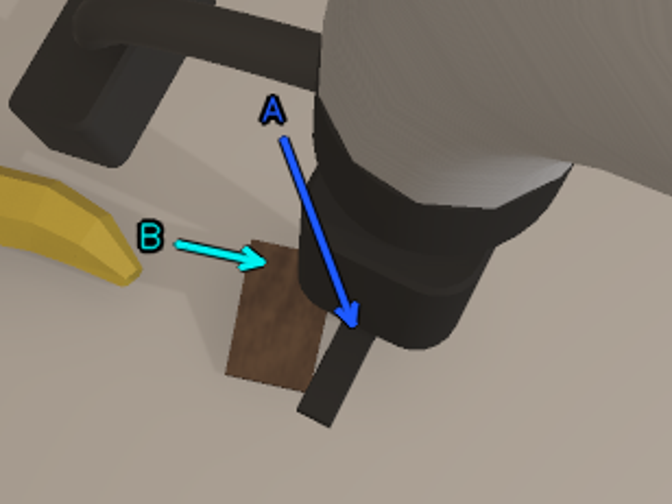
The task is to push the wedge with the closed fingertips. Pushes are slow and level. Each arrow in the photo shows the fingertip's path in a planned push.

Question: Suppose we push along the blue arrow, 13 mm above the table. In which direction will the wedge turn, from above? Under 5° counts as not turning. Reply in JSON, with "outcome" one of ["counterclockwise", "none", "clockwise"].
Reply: {"outcome": "clockwise"}

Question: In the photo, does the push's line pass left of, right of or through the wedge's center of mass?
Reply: Right of it

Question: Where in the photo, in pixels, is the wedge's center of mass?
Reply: (284, 304)

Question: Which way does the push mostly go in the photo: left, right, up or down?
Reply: down

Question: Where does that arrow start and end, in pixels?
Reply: From (283, 139) to (352, 323)
